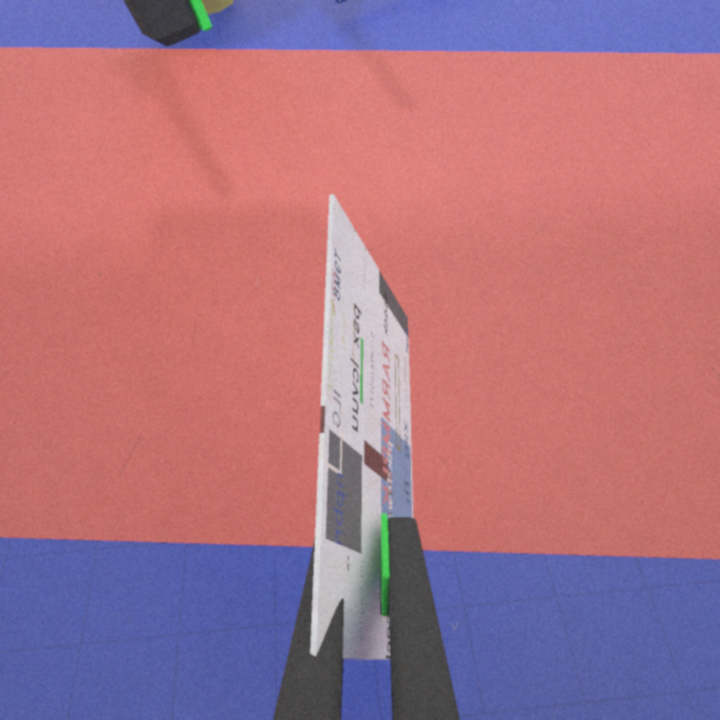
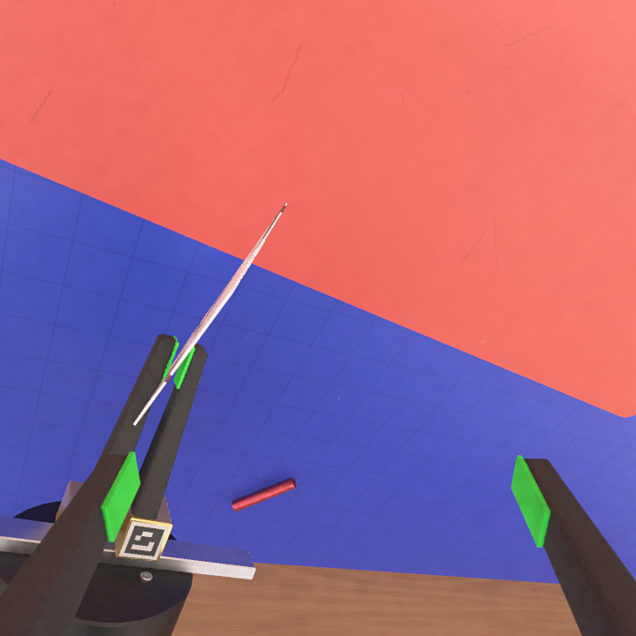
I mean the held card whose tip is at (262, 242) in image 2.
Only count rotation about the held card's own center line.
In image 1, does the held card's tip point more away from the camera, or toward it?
away

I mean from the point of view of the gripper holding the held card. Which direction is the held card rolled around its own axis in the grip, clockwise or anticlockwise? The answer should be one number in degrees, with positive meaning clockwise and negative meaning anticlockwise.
-20
